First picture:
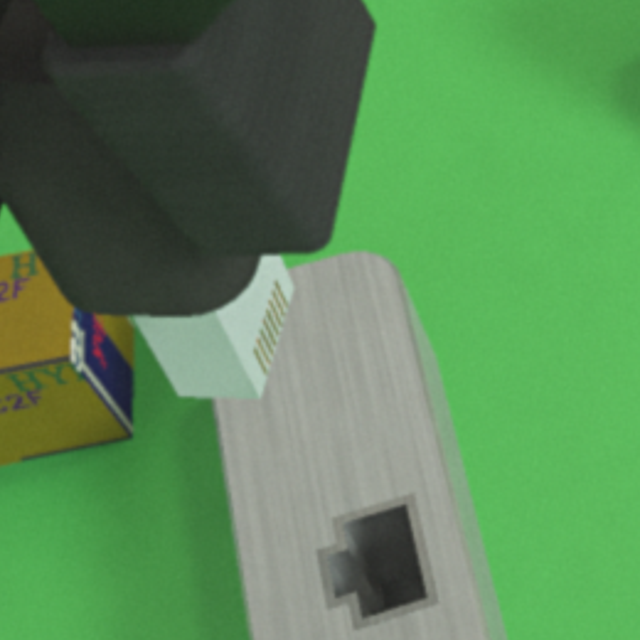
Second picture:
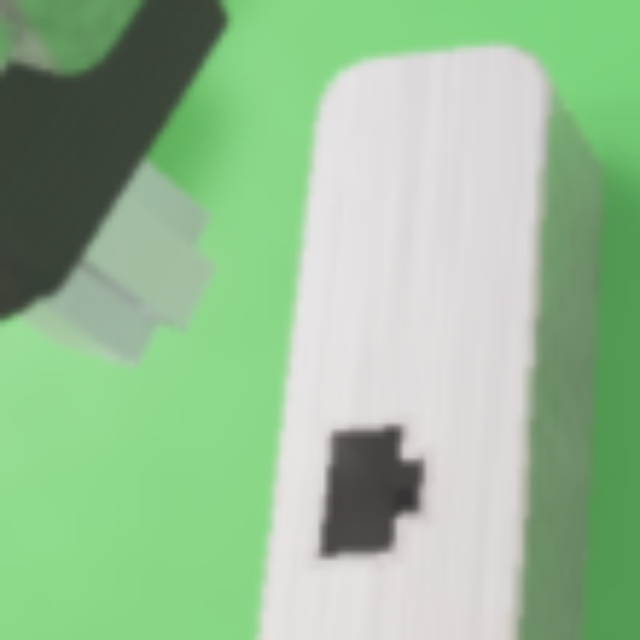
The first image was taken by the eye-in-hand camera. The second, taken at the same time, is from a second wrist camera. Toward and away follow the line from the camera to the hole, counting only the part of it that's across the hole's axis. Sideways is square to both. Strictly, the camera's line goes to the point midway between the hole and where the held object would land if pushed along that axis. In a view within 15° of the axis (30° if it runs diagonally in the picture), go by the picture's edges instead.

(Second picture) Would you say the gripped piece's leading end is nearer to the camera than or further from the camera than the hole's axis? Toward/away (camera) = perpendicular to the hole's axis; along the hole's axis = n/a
nearer
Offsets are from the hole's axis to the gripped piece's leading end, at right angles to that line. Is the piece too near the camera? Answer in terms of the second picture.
Yes
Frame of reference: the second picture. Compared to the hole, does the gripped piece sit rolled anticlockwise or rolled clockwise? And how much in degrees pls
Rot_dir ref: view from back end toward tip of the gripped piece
21° clockwise
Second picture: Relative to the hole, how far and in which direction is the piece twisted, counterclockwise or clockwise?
It's twisted 21° clockwise.
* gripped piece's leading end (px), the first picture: (238, 342)
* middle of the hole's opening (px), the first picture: (384, 560)
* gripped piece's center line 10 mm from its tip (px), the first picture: (200, 266)
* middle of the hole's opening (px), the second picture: (361, 490)
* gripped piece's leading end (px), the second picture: (136, 280)
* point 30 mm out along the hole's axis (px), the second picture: (200, 352)
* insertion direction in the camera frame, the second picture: [0.18, 0.40, 0.90]
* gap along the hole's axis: 41.8 mm
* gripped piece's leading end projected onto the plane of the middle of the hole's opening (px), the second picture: (375, 489)
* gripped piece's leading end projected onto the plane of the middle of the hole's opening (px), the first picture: (373, 564)
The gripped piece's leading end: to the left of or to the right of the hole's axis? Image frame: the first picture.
left
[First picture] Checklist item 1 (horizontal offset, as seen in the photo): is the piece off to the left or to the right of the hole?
Left
